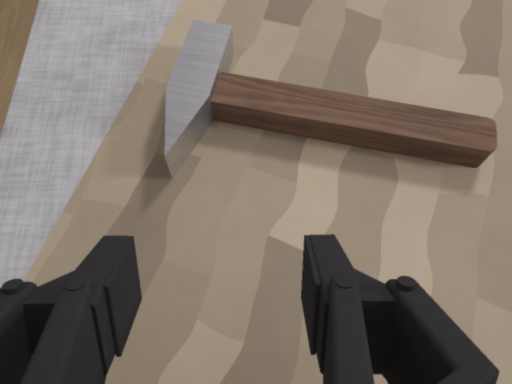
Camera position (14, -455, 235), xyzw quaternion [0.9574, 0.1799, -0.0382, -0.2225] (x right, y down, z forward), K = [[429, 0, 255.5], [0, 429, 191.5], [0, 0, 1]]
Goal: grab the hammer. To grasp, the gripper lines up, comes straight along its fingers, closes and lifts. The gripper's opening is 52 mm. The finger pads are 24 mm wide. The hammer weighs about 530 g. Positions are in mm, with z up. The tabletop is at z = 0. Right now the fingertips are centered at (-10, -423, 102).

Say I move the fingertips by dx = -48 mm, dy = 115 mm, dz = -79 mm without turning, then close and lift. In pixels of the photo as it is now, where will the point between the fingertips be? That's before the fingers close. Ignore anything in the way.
(231, 104)

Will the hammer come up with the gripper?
No.

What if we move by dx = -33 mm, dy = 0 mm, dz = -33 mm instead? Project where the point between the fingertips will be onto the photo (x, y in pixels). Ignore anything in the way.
(149, 261)

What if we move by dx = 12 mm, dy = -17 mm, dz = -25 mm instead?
(239, 344)
